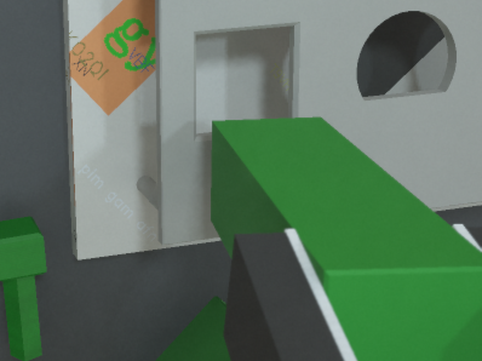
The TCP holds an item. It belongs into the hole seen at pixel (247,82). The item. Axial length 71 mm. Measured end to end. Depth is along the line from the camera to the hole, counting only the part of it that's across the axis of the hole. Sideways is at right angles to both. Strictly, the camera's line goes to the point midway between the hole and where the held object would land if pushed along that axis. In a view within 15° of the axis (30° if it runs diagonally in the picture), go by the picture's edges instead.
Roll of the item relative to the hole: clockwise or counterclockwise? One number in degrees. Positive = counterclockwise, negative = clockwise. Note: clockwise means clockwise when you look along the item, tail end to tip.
0
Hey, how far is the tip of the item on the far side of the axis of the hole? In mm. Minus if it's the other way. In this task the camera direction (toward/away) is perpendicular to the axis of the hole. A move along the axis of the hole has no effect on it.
8.9
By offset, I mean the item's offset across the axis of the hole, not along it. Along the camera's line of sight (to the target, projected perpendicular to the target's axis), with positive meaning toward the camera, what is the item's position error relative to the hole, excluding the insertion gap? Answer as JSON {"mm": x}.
{"mm": -8.9}
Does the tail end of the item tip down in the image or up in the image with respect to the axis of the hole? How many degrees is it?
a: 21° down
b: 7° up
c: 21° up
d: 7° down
d
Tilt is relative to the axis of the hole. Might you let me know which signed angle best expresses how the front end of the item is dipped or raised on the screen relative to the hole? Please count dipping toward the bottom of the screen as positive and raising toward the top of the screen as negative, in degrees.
-7°
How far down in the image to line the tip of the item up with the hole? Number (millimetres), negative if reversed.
-15.8
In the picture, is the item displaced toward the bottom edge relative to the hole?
Yes
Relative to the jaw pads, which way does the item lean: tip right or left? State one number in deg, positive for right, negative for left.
0
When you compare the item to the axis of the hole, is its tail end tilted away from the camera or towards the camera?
towards
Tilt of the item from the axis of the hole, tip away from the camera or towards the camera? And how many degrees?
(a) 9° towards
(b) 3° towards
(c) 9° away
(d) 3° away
c
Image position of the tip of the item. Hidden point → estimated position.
[264, 168]
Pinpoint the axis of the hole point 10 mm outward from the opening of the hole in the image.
[267, 92]
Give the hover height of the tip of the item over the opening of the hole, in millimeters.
11.2 mm
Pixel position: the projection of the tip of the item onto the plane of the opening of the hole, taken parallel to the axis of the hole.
[241, 153]
